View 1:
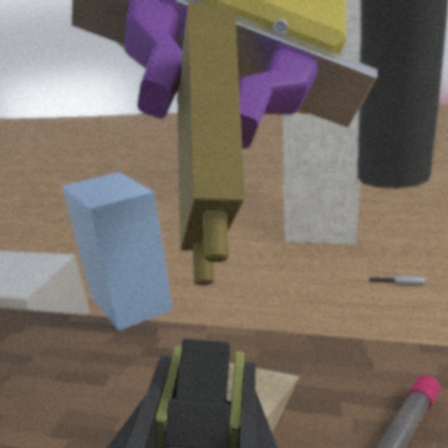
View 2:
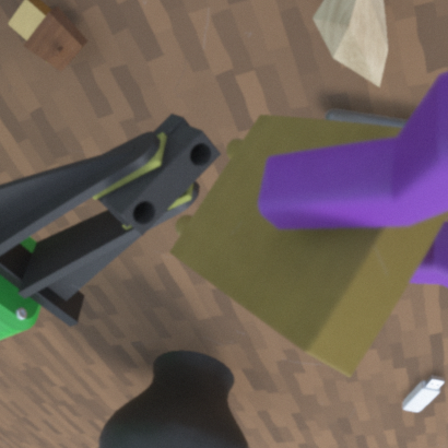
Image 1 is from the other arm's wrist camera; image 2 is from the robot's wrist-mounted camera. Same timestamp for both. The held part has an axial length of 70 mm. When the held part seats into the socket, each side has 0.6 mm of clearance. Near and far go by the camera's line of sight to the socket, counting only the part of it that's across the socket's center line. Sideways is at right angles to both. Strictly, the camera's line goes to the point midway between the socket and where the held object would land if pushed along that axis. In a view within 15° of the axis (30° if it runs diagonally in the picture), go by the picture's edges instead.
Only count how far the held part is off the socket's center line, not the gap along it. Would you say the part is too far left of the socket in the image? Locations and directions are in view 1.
Yes
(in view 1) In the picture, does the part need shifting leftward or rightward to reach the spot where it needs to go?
It needs shifting rightward.
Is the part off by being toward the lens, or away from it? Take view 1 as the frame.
Away from the lens, 4 mm.
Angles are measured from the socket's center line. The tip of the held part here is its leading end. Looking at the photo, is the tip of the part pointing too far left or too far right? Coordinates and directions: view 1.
It's pointing too far right.
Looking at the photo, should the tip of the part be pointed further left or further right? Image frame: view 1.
It should be pointed further left.
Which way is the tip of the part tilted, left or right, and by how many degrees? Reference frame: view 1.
Right, 7 degrees
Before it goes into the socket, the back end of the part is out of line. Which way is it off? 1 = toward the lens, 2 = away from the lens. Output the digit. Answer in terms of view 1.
2
